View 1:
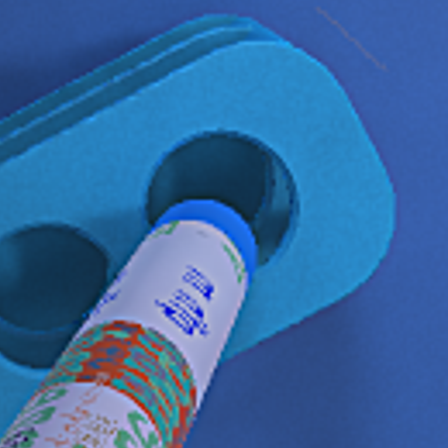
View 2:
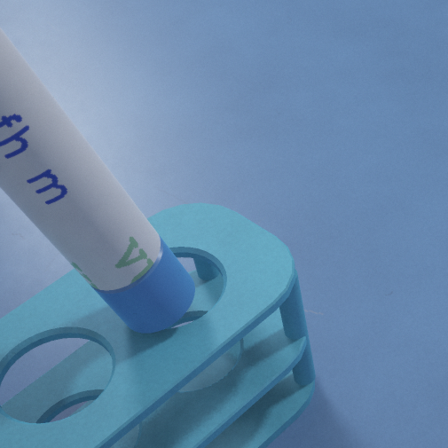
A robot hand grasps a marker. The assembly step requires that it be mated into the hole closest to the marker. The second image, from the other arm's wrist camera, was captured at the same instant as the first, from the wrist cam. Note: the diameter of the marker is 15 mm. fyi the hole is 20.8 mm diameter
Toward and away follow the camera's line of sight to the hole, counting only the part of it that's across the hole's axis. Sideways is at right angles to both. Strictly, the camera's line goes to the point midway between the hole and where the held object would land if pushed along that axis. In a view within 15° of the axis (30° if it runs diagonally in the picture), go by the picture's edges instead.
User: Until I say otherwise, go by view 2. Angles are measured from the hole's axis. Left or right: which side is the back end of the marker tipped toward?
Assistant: Left

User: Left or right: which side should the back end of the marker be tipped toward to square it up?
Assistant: Right

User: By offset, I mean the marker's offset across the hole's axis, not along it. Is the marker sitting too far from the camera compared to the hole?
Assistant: No

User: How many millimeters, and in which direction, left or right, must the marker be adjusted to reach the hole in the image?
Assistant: 2.6 mm, right
